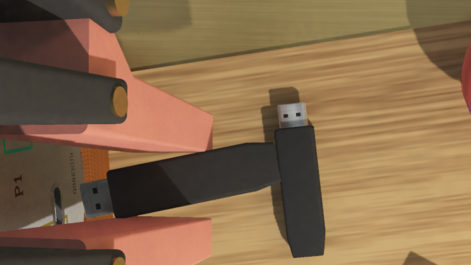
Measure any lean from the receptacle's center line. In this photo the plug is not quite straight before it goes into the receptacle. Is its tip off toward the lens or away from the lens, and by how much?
Toward the lens, 8°
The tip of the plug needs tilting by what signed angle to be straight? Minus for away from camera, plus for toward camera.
-8°
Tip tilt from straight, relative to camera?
8° toward the camera.
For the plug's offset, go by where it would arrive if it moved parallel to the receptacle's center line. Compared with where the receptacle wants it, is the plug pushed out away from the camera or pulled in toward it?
Pushed out
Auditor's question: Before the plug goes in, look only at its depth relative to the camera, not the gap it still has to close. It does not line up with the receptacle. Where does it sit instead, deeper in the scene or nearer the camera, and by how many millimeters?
Deeper in the scene, 5 mm
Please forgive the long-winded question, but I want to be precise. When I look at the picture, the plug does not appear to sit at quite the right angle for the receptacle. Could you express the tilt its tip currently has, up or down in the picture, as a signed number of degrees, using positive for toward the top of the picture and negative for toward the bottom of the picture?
-11°
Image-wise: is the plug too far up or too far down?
Too far up
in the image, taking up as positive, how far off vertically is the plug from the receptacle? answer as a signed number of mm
+1 mm
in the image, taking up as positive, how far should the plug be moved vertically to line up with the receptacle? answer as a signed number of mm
-1 mm
